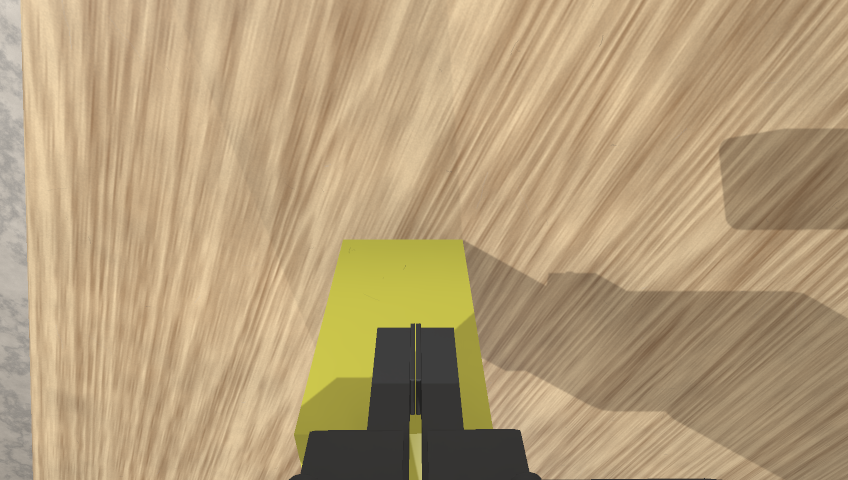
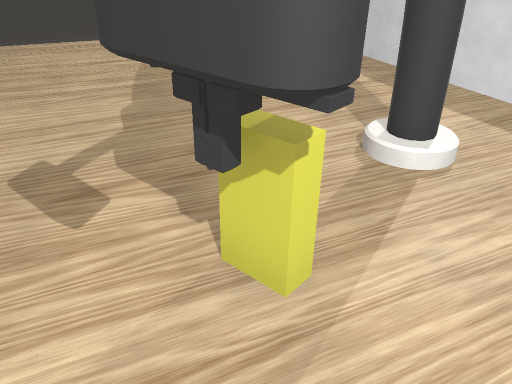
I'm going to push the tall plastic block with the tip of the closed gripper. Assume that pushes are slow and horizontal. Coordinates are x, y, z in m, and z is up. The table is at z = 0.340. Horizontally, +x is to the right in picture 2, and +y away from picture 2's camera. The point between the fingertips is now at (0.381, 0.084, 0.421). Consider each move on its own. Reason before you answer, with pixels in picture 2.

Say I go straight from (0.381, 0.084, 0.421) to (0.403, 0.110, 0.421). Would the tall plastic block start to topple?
Center of mass: (267, 202)
Path: (218, 165) to (261, 145)
The push is 0.081 m up, and the edge of the base is 0.014 m past the center of mass.
Tipping takes table friction over about 0.2, and most tables have more.
Answer: Yes.

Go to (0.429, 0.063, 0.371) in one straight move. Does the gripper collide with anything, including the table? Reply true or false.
Path of the gripper's tip: (218, 165) to (312, 273)
Height above the table: 0.081 m to 0.031 m
After 0.046 m, the body of the gripper hits the tall plastic block at (295, 145).
Answer: true
